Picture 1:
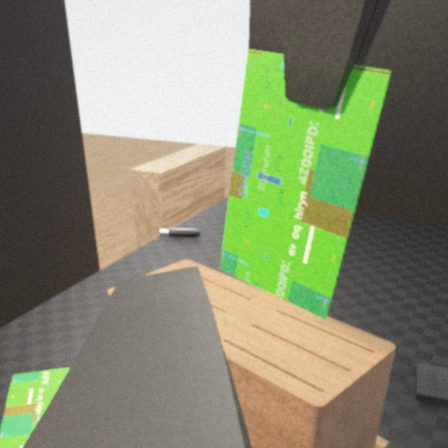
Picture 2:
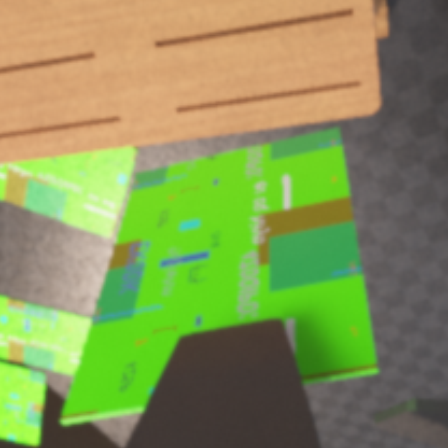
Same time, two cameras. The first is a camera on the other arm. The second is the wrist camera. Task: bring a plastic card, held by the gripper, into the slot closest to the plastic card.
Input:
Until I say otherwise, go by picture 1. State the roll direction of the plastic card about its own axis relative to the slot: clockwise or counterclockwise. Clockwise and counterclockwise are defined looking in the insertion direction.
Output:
counterclockwise
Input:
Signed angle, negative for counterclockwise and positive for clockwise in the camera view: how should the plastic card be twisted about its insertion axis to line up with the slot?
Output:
3°
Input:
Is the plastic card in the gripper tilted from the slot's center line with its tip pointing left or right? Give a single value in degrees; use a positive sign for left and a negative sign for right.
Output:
7
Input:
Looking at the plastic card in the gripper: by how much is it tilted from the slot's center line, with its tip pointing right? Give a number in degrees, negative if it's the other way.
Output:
-7
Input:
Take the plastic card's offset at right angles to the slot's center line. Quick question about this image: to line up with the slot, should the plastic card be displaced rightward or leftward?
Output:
It should be displaced rightward.
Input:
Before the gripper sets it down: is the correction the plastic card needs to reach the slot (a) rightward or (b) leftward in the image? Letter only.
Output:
a
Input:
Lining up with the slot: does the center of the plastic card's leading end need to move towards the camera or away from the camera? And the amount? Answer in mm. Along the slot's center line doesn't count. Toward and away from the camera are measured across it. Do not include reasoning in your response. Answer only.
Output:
5.0 mm towards
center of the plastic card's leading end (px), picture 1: x=269, y=292
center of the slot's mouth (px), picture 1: x=270, y=363
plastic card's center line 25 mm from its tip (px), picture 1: x=279, y=235
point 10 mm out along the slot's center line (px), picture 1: x=271, y=344
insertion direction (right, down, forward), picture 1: [0.02, 0.87, 0.50]
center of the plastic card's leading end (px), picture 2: x=235, y=151
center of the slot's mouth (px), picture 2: x=265, y=97
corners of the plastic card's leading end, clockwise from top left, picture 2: x=141, y=171, x=333, y=128, x=334, y=131, x=142, y=174
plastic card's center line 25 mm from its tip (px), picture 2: x=230, y=202
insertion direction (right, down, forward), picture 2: [0.08, -0.75, 0.66]
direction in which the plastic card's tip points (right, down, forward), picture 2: [0.00, -0.69, 0.73]
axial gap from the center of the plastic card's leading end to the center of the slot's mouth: 32.1 mm
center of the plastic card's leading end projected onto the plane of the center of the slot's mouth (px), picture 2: x=248, y=90
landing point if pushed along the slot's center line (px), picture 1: x=265, y=356
